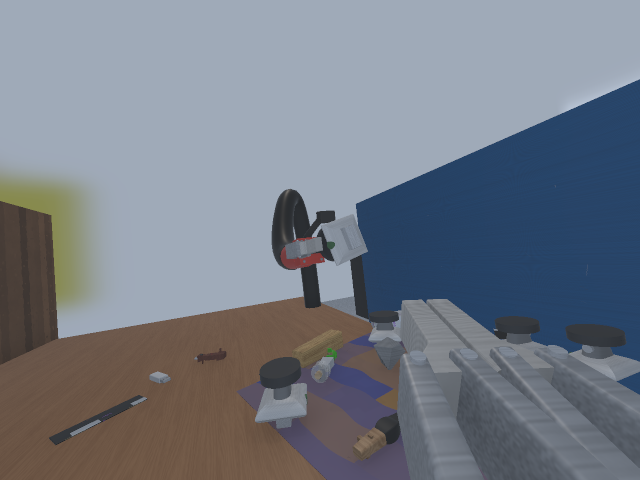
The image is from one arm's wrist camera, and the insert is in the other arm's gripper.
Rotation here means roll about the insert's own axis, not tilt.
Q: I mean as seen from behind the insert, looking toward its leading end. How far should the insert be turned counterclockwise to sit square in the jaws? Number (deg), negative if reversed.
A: 15
